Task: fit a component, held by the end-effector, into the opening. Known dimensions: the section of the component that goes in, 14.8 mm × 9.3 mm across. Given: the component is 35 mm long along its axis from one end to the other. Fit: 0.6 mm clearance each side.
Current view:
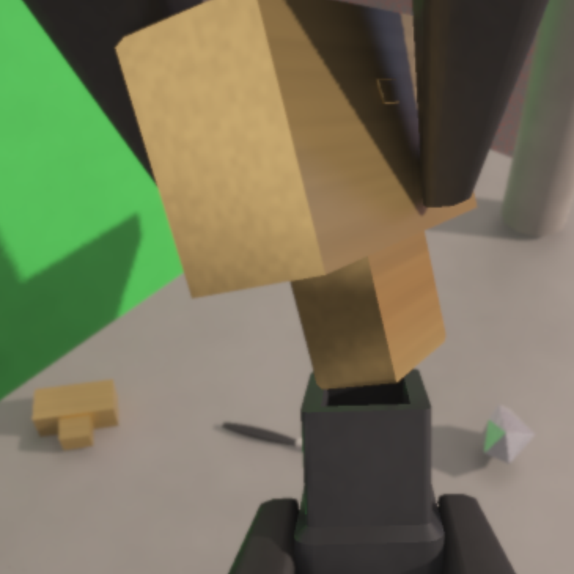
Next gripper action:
Tilt the component's tail end 12 degrees right, pivoting on its leading end. Twist it 27 degrees counterclockwise, as seen from its tail end. Shift the component 0.25 cm left and 1.12 cm away from the camera. Then guide it straight in.
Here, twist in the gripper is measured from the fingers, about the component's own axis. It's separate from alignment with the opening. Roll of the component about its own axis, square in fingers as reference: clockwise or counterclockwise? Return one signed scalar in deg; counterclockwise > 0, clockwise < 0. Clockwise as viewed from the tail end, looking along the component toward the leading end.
-26
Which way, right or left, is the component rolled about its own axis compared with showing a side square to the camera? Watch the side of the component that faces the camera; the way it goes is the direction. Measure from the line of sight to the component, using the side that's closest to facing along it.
left
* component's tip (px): [385, 364]
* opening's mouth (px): [365, 388]
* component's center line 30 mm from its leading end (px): [319, 79]
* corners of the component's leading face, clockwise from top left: [321, 389], [377, 349], [444, 342], [396, 382]
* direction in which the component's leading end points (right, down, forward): [0.23, 0.93, 0.28]
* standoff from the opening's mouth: 0.56 cm
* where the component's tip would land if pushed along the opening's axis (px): [386, 412]
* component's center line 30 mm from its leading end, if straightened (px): [380, 72]
